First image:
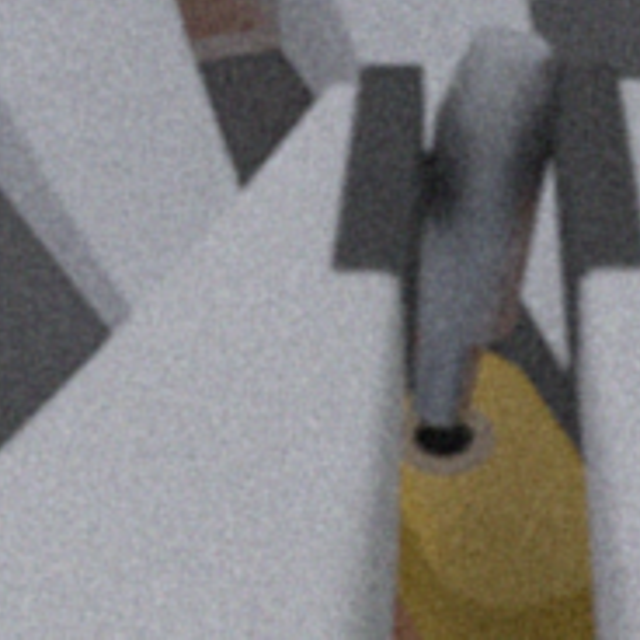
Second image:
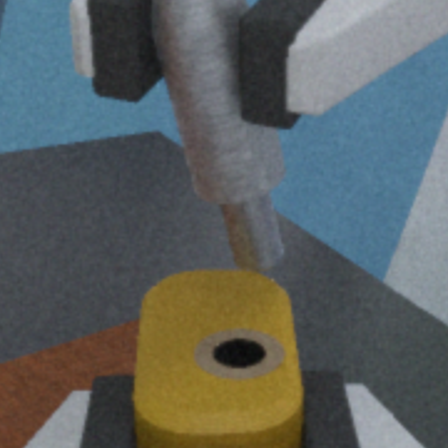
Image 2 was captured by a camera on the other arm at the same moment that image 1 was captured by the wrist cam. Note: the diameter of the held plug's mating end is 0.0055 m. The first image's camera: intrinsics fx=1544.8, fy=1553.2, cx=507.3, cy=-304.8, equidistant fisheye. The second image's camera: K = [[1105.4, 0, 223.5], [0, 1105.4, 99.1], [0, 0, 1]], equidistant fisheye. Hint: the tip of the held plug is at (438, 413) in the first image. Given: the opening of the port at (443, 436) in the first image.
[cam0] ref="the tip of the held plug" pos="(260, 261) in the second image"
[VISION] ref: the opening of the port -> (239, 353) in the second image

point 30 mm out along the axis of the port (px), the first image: (448, 192)
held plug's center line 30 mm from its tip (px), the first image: (497, 114)
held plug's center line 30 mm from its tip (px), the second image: (199, 13)
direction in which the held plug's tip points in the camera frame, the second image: [0.21, 0.87, 0.44]
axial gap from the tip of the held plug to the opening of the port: 8.9 mm
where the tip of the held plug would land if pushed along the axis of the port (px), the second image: (260, 329)
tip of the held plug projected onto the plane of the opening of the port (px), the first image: (437, 478)
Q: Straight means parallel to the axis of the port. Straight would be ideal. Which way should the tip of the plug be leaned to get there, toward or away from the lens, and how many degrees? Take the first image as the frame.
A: Away from the lens, 10°
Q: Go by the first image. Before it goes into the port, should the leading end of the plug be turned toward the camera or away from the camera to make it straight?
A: away
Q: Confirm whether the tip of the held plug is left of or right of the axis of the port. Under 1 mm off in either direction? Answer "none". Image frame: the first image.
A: none
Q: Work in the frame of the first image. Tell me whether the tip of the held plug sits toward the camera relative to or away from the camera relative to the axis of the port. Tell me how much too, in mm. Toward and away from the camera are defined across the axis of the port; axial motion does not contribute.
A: toward, 5.3 mm
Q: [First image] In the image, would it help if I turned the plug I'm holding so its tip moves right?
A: Yes
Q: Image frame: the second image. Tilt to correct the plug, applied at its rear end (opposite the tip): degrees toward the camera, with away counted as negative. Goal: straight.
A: -6°
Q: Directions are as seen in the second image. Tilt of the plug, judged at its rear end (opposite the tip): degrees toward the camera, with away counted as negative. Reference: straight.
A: 6°
